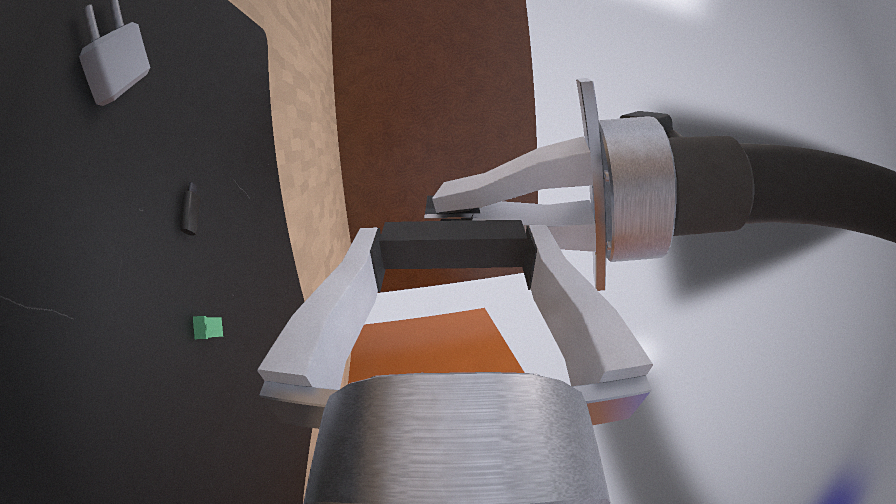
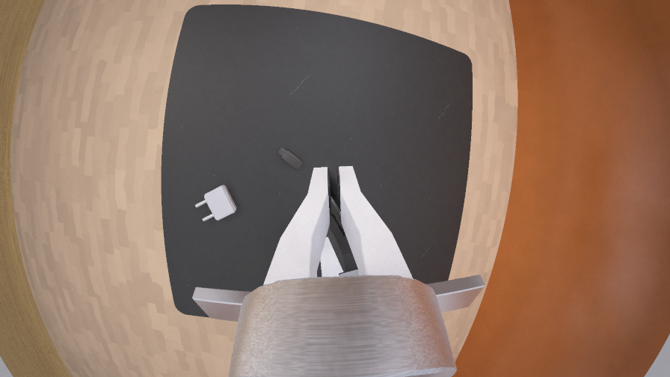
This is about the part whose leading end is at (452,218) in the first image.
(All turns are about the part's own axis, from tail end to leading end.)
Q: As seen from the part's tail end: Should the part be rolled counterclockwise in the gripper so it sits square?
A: No
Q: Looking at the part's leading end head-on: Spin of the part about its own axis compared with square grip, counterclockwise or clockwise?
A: Clockwise
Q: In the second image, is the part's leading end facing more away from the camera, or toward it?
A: Away
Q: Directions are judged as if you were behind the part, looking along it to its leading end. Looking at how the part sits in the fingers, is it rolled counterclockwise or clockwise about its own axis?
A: Counterclockwise
